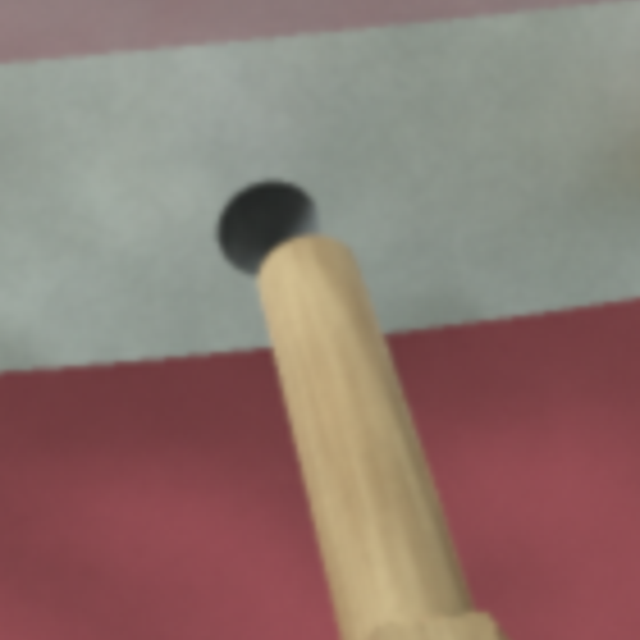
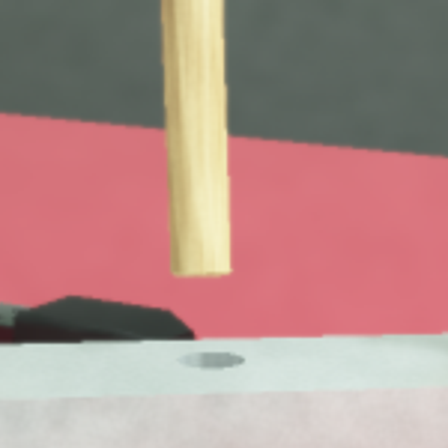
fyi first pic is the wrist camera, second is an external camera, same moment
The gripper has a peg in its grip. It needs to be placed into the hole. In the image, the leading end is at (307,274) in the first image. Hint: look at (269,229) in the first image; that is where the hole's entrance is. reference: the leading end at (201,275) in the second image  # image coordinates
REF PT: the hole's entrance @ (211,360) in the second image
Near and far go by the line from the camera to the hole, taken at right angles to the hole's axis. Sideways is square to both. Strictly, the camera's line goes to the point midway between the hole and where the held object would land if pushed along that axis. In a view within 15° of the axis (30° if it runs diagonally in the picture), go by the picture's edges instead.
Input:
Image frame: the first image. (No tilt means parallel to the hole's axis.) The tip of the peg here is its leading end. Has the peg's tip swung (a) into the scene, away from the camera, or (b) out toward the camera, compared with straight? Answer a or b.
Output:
b
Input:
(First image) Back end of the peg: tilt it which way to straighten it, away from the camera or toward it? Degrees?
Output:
Toward the camera, 11°
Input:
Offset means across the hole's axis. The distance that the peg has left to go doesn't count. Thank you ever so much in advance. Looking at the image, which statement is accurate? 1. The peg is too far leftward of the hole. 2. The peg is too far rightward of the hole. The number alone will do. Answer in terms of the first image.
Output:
2
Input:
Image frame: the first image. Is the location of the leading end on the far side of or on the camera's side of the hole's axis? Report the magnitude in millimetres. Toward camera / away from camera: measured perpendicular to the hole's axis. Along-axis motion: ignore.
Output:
camera's side, 0.4 mm
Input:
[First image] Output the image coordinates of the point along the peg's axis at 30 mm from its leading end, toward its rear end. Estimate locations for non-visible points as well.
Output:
(401,600)
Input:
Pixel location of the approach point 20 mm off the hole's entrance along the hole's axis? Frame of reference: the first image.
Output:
(313,351)
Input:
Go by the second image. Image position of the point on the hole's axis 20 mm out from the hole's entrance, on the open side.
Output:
(210,190)
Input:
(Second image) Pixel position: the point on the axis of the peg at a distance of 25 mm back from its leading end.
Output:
(193,54)
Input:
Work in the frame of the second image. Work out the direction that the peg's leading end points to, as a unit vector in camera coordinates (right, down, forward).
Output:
[0.02, 0.99, 0.15]
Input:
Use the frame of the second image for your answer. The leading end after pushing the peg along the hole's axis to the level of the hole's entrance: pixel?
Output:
(201,362)
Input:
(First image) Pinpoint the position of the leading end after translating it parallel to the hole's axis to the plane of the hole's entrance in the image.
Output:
(285,218)
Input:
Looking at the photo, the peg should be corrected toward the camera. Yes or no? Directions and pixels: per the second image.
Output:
No
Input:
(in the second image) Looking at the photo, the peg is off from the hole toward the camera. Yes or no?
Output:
Yes
